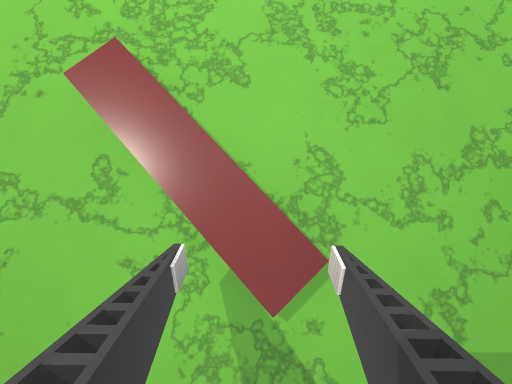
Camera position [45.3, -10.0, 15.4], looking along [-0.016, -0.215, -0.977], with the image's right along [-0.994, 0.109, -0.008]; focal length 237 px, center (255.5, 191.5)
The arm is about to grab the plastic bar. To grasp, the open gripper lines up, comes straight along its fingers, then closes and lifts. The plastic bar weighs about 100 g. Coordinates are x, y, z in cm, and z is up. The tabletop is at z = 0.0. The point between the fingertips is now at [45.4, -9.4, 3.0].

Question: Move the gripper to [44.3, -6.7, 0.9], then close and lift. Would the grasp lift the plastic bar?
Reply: No

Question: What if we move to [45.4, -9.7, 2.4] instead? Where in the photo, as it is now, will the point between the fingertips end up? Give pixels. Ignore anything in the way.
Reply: [257, 250]

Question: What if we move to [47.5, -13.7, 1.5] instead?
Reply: [215, 186]

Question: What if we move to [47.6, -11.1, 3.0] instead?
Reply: [211, 227]

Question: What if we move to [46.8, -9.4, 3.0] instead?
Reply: [230, 260]

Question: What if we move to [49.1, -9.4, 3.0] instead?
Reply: [185, 265]

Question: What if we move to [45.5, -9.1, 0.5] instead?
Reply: [257, 259]
